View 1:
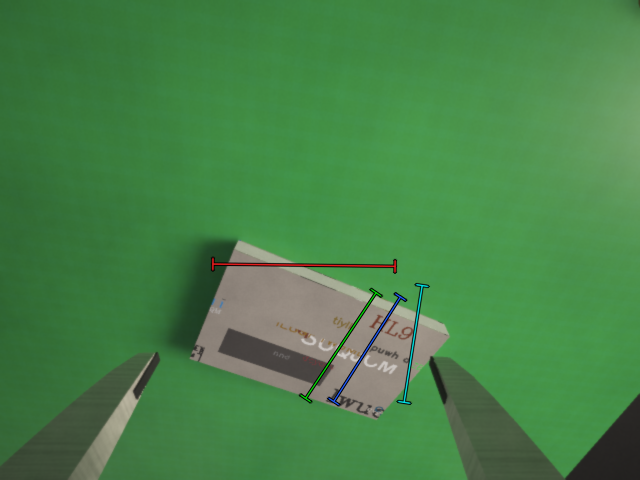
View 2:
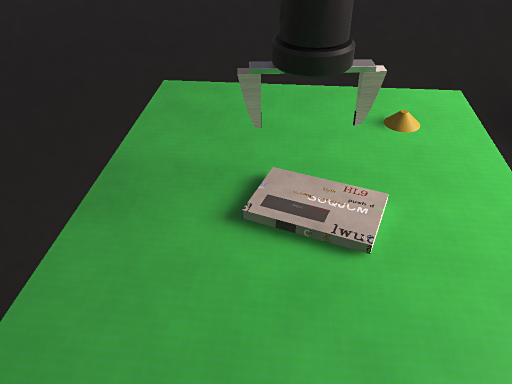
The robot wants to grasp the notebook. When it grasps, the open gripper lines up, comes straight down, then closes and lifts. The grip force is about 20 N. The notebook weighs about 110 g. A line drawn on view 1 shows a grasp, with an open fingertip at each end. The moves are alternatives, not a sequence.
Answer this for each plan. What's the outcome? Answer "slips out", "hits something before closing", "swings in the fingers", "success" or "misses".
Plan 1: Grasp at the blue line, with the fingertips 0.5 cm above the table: success
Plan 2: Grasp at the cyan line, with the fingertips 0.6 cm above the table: slips out
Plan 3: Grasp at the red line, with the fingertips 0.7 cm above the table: slips out
